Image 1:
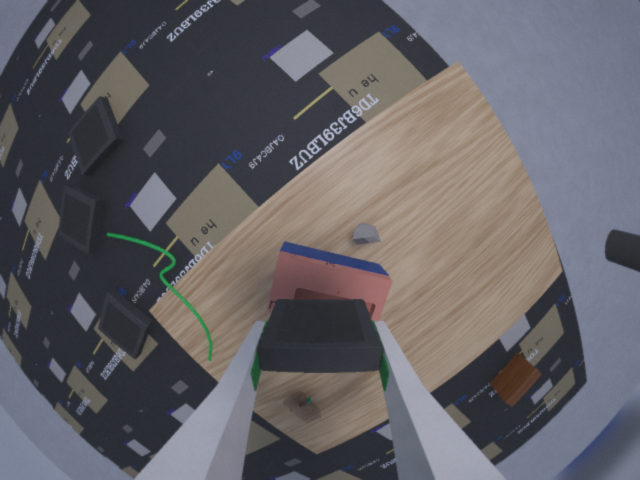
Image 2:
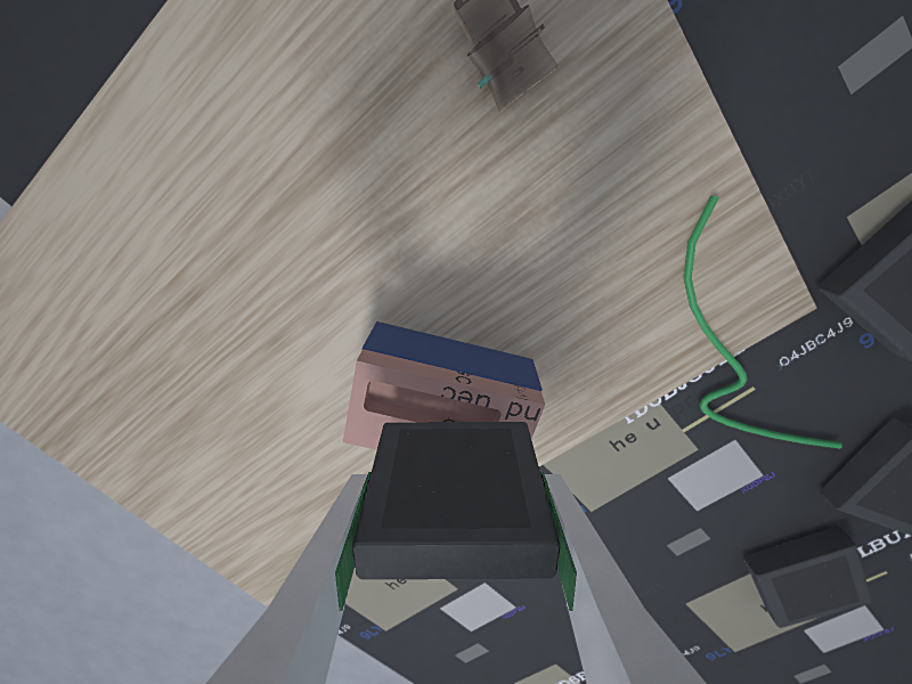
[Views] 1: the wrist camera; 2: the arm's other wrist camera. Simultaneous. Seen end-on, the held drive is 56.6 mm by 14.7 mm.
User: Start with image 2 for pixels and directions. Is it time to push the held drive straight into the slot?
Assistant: No. Tilt the held drive's tail end 2.0 deg to the left, pivoting on its leading end. Roll it 14.2 deg clockwise, as seen from its tail end. Move the held drive 10.4 mm to the left and 2.6 mm toward the viewer. Then slide it straight in.
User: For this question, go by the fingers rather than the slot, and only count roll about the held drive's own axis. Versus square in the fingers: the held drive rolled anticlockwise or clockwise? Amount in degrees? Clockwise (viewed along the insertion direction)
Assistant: Anticlockwise, 0.1 deg
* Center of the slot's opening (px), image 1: [334, 306]
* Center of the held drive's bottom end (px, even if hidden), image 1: [320, 309]
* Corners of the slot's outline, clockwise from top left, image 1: [296, 287], [376, 304], [369, 322], [291, 307]
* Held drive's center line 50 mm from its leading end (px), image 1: [319, 354]
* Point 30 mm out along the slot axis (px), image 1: [338, 327]
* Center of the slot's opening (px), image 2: [432, 410]
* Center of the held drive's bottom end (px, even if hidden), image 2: [455, 436]
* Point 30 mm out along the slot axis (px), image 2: [425, 457]
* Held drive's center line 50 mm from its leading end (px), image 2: [456, 543]
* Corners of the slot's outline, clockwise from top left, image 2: [368, 379], [502, 410], [492, 439], [362, 410]
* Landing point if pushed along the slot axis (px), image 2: [456, 417]
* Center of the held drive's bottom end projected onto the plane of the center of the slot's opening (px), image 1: [319, 301]
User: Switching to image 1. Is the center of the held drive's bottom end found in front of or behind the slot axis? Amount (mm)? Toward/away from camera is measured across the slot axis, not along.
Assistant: In front, 4.9 mm
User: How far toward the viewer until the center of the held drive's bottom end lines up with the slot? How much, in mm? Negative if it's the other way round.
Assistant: -4.9
